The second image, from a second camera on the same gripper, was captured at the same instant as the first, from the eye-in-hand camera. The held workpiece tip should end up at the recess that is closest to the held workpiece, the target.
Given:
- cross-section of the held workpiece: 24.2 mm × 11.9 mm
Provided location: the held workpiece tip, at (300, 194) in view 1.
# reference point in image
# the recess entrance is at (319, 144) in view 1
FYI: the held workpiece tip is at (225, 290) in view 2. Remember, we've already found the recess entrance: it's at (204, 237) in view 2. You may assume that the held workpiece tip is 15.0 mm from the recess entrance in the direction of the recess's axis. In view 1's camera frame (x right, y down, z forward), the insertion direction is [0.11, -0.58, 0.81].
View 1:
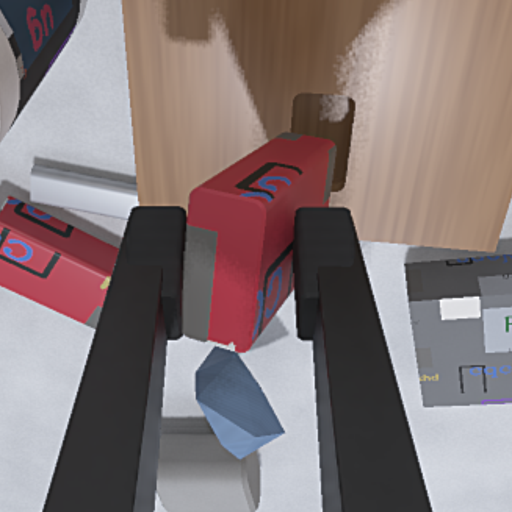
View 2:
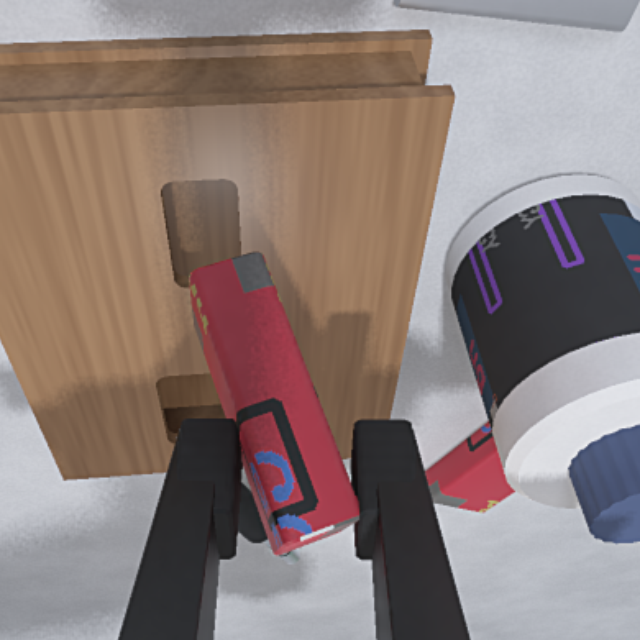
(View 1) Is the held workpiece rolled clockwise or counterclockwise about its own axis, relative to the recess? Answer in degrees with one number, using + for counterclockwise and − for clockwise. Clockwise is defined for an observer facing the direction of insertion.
1
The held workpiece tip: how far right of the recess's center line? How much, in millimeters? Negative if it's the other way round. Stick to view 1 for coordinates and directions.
-3
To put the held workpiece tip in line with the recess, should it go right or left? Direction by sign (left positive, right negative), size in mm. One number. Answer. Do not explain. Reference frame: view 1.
-3
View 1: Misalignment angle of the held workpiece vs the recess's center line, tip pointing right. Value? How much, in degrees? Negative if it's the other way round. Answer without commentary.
15
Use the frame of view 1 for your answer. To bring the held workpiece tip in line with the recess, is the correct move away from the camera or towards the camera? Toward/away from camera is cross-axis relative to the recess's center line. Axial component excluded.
towards
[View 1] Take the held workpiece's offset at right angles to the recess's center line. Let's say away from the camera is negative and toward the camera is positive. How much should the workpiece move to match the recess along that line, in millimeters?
+2 mm
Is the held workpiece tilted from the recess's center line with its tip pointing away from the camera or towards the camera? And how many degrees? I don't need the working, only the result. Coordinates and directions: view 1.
away, 22°
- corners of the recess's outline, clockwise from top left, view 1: (293, 91), (356, 96), (344, 192), (286, 188)
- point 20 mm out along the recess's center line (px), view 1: (317, 204)
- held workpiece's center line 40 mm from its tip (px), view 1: (224, 267)
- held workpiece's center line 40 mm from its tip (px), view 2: (311, 524)
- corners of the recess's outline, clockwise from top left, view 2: (158, 182), (237, 178), (243, 284), (175, 288)
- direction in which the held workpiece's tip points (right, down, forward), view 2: [-0.35, -0.90, 0.26]
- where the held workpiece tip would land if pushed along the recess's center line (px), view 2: (222, 228)
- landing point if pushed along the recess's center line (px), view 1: (303, 150)
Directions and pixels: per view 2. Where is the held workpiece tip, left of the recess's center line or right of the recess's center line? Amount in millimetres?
right, 3 mm
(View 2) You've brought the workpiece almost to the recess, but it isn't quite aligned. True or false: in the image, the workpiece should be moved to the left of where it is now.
True
